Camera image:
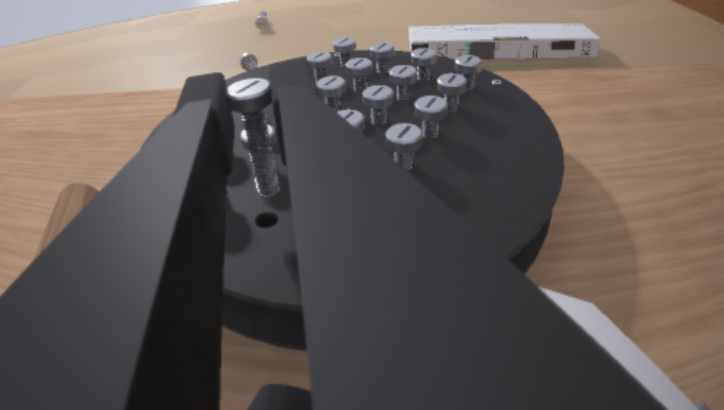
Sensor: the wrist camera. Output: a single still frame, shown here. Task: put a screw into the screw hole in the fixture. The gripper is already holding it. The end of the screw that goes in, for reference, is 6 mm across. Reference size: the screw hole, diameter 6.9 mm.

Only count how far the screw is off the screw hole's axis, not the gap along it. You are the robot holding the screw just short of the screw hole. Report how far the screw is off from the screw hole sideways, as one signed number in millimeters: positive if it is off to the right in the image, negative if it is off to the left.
+2 mm
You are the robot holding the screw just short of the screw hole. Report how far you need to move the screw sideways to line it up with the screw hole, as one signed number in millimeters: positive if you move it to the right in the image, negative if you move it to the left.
-2 mm
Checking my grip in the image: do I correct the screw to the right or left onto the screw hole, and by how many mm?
Left, 2 mm
